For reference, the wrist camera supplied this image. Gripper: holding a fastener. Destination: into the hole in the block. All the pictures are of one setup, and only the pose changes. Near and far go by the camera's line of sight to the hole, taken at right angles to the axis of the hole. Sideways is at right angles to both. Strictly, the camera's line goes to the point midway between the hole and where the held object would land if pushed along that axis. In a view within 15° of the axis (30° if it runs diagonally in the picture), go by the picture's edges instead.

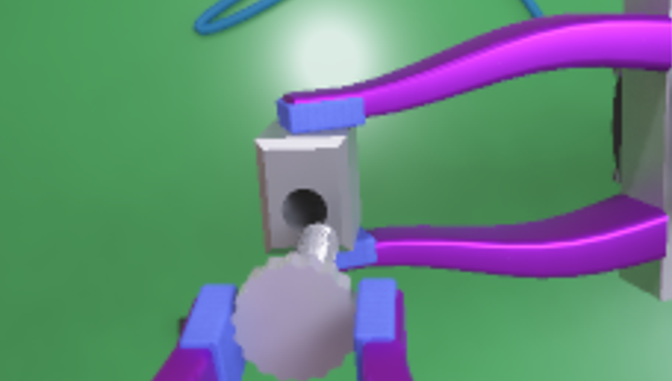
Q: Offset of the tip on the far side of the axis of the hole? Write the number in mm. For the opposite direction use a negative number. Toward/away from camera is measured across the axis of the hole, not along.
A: 5.0
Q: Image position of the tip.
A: (318, 242)
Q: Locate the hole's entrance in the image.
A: (304, 211)
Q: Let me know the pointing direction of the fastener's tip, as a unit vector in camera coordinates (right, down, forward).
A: [-0.01, -0.33, 0.95]
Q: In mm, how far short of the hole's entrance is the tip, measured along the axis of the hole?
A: Hard to tell from this far: probably 0 to 14 mm. A closer look would help.

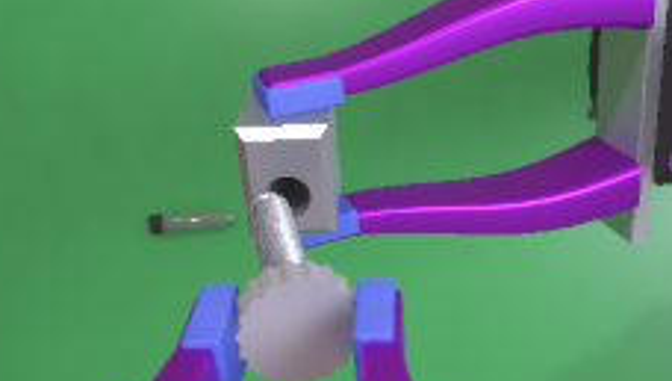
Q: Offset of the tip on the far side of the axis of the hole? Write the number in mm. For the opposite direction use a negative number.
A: 1.0
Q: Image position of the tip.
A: (269, 211)
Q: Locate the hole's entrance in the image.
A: (288, 197)
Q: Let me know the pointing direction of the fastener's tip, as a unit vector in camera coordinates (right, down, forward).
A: [-0.24, -0.49, 0.84]
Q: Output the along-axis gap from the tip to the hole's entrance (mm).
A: 7.3

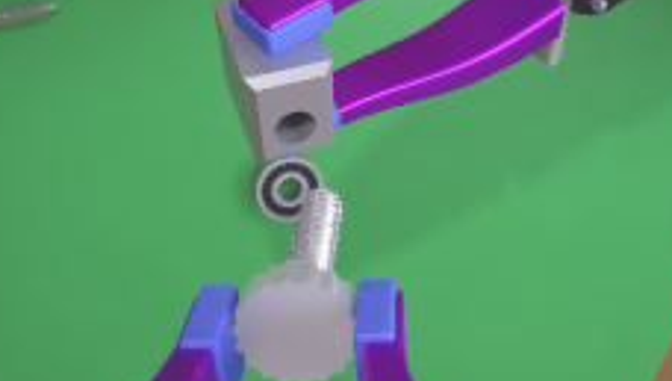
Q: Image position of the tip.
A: (321, 206)
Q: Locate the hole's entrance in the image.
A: (295, 128)
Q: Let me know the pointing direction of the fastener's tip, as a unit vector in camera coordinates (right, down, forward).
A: [0.01, -0.52, 0.86]
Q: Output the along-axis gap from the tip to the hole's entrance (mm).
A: 26.9

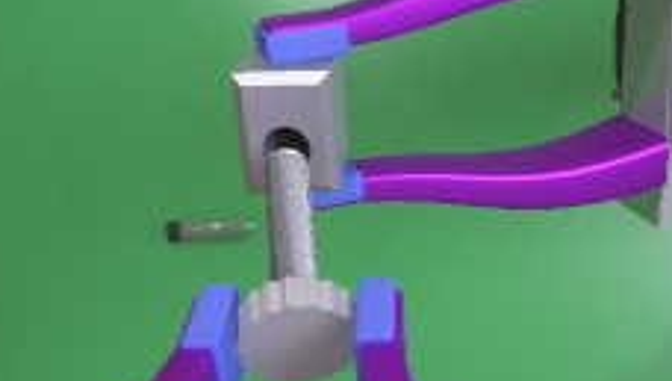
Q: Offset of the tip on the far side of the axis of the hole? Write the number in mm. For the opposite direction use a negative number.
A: 2.2
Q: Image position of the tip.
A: (285, 164)
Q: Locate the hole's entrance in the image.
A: (286, 150)
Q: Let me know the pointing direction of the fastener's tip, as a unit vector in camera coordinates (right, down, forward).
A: [-0.14, -0.73, 0.67]
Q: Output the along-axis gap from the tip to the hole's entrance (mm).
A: 2.9

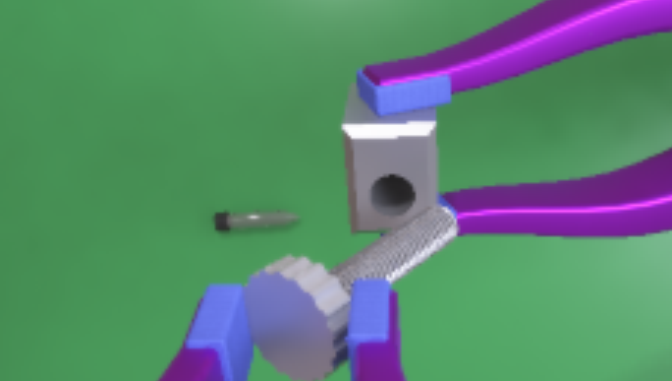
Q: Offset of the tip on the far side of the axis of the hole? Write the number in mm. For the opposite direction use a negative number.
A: 1.2
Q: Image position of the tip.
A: (440, 223)
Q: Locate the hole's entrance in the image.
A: (392, 195)
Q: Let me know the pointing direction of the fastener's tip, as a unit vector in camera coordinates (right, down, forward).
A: [0.57, -0.41, 0.71]
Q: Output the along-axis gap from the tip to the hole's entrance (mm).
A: 12.8
